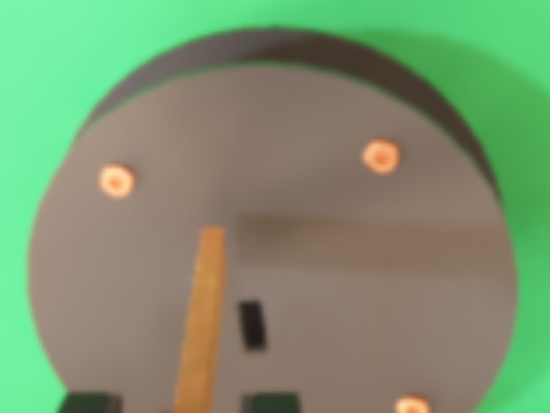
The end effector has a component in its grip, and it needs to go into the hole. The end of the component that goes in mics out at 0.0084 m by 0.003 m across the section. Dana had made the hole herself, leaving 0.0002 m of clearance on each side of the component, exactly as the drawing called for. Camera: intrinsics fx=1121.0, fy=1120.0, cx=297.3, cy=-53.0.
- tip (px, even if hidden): [214, 251]
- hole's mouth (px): [253, 327]
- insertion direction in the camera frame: [0.05, -0.29, 0.96]
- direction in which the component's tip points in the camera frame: [0.00, -0.28, 0.96]
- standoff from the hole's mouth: 3.6 mm
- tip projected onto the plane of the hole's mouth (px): [217, 237]
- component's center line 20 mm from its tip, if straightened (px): [194, 340]

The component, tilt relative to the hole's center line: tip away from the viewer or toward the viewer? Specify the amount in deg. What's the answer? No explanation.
1.1° away

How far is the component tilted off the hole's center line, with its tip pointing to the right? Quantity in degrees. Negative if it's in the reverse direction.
-3.0

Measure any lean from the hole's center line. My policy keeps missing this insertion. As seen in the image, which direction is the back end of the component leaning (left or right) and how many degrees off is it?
Right, 3.0 degrees

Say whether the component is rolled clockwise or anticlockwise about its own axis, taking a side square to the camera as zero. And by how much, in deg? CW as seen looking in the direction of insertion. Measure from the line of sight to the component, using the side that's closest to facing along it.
7.8° anticlockwise

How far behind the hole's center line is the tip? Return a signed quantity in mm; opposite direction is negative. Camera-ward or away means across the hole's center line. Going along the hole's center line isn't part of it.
-13.7

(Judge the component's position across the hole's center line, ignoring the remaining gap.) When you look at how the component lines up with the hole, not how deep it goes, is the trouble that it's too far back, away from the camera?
No
